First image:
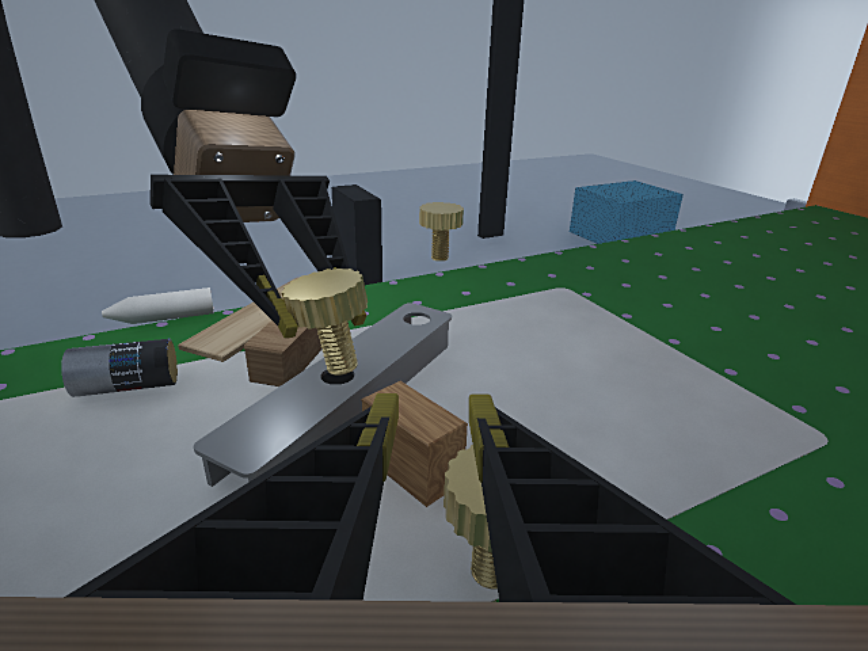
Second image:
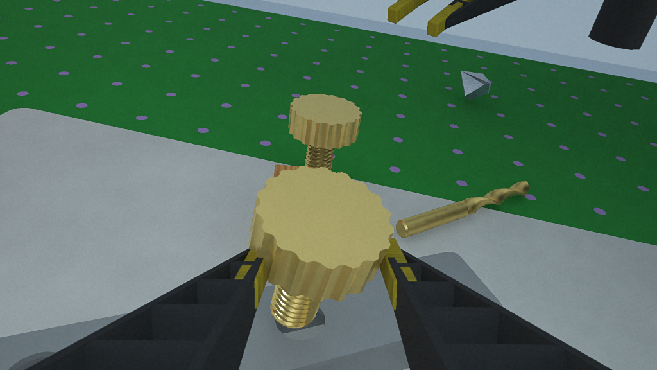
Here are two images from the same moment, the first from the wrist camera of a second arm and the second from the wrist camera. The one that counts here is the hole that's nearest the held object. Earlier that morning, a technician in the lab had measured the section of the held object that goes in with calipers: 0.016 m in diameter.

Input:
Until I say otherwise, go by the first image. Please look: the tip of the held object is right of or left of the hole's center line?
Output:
right
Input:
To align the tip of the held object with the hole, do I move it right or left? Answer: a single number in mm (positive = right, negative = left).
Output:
-3
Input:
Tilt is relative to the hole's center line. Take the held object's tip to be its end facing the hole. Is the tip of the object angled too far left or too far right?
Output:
Too far right
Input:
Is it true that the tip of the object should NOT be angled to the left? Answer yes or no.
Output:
no
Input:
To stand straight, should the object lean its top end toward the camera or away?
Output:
toward
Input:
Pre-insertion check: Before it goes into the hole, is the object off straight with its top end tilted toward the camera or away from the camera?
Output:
Its top end is tilted 3° away from the camera.
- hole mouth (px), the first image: [337, 375]
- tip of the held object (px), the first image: [342, 367]
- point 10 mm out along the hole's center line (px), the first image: [336, 358]
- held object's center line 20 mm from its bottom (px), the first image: [334, 332]
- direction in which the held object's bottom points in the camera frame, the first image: [0.14, 0.88, 0.45]
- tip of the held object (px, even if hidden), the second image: [292, 308]
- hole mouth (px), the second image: [300, 318]
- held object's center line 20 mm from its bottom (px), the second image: [305, 271]
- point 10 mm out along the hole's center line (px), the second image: [303, 298]
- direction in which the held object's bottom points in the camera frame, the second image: [-0.25, 0.74, 0.63]
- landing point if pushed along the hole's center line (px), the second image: [291, 316]
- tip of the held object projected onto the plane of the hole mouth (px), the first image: [343, 374]
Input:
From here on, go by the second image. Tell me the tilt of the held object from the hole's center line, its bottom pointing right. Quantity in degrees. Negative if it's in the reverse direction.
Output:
-7
